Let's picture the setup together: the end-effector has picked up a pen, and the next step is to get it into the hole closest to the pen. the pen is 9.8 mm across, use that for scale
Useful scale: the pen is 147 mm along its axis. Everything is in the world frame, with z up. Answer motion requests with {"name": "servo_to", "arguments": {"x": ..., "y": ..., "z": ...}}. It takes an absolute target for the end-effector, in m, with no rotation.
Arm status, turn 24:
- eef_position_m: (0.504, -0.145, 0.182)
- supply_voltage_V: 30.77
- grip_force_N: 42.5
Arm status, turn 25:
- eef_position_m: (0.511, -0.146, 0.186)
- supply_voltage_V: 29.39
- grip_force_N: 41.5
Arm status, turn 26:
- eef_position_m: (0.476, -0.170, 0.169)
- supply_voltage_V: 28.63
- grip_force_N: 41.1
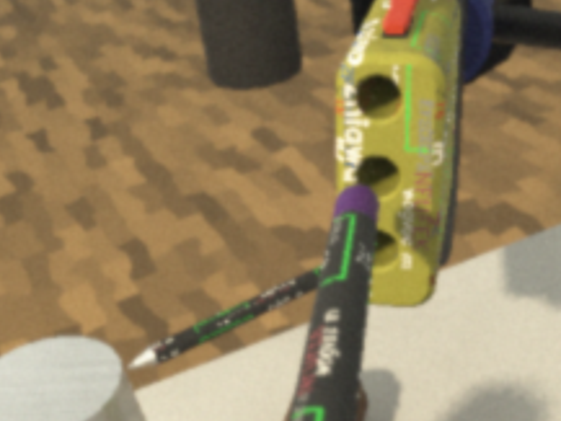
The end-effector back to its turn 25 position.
{"name": "servo_to", "arguments": {"x": 0.511, "y": -0.146, "z": 0.186}}
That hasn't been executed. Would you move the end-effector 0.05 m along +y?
{"name": "servo_to", "arguments": {"x": 0.476, "y": -0.120, "z": 0.169}}
